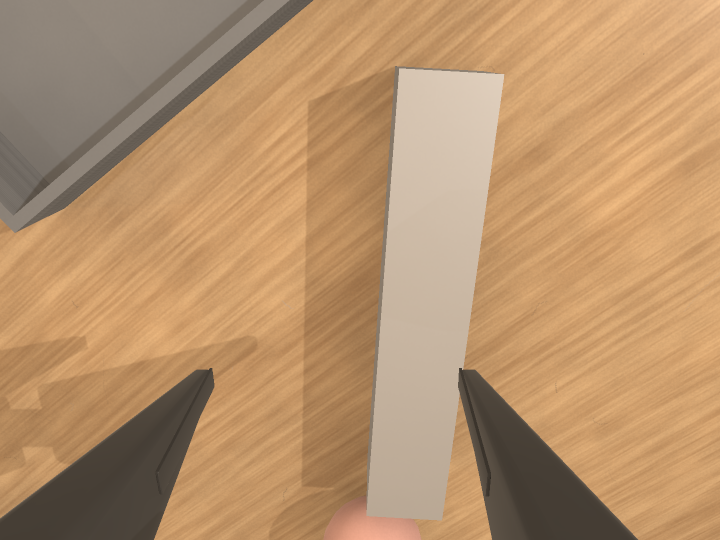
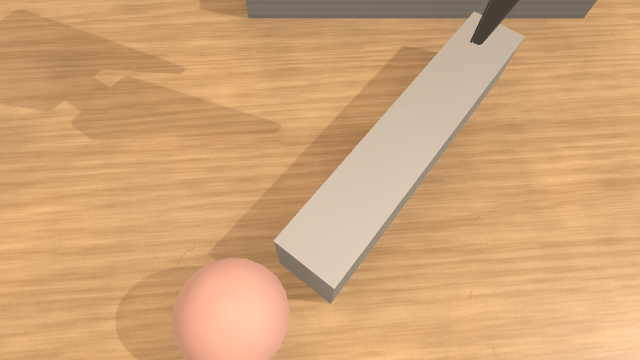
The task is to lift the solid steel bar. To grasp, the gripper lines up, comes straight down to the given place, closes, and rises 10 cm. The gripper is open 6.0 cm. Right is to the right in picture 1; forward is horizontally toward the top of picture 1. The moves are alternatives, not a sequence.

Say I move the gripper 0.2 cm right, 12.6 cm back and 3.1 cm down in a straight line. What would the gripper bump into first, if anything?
Nothing

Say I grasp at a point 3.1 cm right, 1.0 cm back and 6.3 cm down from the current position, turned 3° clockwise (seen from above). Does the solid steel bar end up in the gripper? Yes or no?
Yes

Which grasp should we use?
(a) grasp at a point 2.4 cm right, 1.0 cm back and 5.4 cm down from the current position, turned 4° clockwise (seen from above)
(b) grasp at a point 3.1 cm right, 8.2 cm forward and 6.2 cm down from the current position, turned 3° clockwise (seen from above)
(a)

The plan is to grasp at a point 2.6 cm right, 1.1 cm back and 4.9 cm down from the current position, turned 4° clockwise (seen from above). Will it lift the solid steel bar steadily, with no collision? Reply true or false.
true

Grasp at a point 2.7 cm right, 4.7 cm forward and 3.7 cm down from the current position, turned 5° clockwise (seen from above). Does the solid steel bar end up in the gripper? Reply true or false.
false

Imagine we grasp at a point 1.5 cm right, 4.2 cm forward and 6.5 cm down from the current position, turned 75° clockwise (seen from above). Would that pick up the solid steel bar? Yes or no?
No

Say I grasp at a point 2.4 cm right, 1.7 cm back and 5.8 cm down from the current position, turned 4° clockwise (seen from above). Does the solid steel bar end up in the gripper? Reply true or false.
true

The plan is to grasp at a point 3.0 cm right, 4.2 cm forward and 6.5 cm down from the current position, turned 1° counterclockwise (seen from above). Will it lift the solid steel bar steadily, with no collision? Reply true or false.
false
